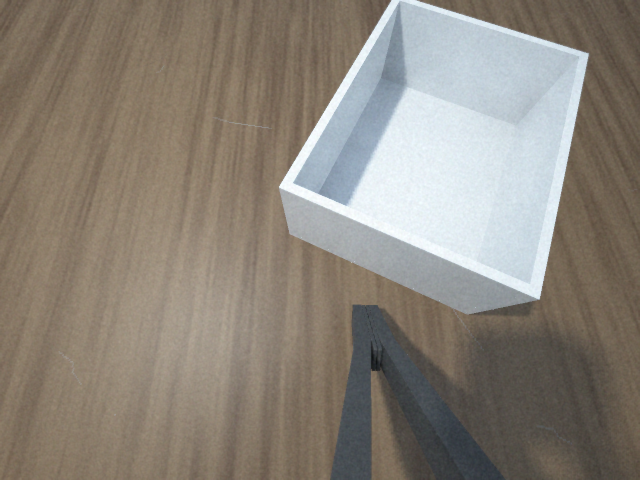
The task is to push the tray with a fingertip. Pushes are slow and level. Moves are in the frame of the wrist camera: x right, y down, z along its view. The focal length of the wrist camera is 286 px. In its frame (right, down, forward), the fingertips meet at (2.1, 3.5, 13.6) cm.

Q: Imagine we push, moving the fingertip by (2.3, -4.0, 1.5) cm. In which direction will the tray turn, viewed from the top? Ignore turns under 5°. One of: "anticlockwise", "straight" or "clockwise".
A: straight

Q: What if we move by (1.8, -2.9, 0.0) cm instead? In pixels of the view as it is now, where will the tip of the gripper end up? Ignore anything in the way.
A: (403, 254)
